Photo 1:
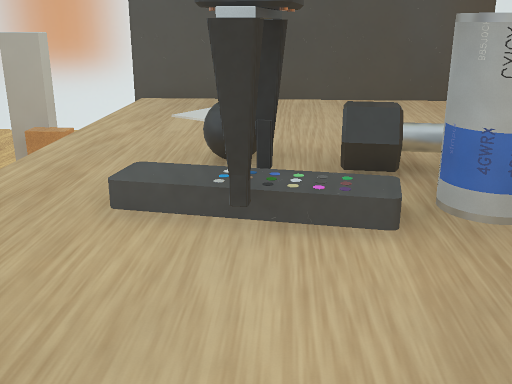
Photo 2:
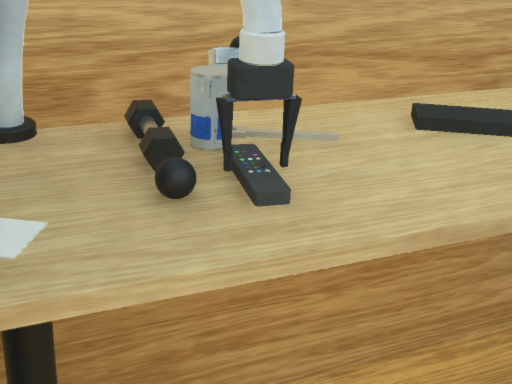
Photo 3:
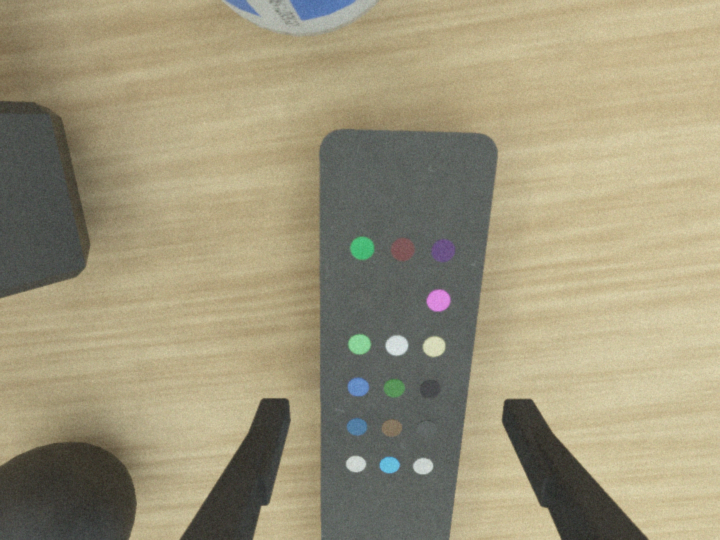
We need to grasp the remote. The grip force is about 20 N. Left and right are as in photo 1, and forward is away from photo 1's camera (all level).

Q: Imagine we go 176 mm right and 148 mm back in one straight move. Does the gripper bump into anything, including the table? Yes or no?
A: Yes
